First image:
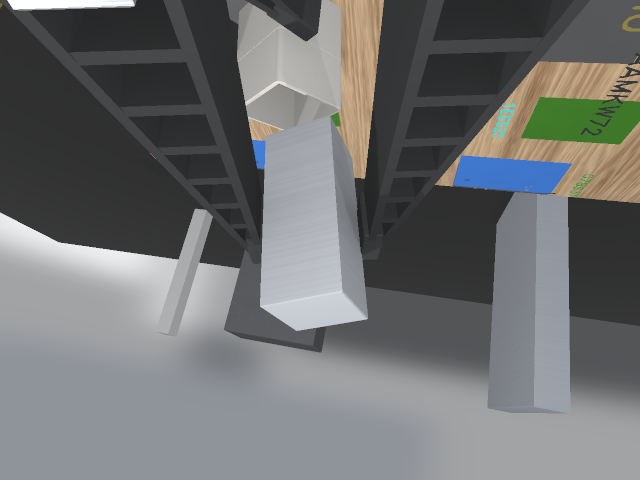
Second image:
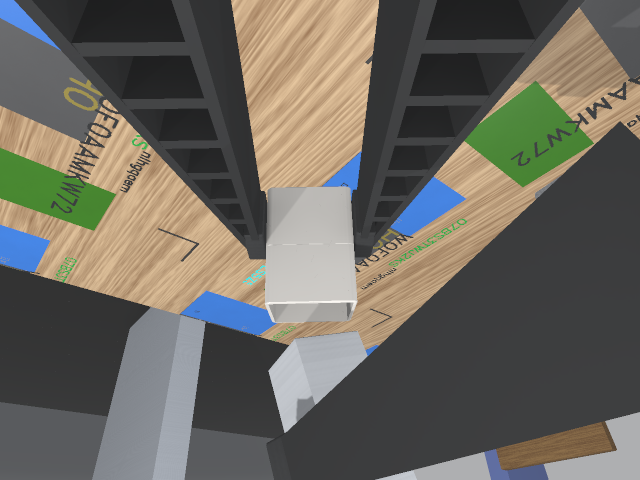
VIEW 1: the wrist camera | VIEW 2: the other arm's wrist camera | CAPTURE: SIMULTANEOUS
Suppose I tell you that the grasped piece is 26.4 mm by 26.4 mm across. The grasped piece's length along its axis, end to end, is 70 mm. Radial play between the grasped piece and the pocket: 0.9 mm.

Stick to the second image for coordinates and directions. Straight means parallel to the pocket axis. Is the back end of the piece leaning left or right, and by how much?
Right, 17°
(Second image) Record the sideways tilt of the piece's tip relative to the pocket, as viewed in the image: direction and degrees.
Left, 17°
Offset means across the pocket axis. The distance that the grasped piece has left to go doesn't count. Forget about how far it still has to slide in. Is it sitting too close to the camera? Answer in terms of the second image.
No
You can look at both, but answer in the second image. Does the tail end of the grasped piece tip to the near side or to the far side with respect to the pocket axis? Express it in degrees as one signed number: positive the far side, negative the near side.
-11
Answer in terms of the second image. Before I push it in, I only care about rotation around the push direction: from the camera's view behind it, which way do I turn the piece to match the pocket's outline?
Counterclockwise
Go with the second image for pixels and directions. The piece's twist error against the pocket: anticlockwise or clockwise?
The twist error is clockwise.
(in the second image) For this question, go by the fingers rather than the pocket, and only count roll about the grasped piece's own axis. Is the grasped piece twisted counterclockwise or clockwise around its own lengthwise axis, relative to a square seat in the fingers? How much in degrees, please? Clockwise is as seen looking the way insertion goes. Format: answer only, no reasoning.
Counterclockwise, 21°
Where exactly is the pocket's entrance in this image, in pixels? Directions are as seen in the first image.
(287, 111)
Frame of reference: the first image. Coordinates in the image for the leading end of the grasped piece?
(310, 147)
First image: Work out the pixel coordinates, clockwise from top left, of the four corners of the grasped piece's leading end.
(265, 135), (330, 114), (352, 158), (294, 174)
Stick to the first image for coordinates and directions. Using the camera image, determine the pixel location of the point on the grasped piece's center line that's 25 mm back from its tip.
(312, 198)
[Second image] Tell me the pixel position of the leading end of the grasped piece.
(312, 350)
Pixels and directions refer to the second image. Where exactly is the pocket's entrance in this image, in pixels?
(311, 313)
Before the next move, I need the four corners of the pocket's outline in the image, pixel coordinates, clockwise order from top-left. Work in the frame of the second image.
(268, 304), (353, 302), (347, 320), (275, 322)
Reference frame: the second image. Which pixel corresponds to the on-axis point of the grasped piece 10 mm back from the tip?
(320, 375)
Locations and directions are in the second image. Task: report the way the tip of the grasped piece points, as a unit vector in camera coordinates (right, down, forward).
[-0.31, -0.79, 0.53]
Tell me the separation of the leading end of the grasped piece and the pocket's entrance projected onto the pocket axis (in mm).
11 mm
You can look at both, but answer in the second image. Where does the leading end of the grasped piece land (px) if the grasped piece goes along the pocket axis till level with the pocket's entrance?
(311, 320)
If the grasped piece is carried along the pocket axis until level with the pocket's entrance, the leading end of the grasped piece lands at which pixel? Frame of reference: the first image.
(311, 120)
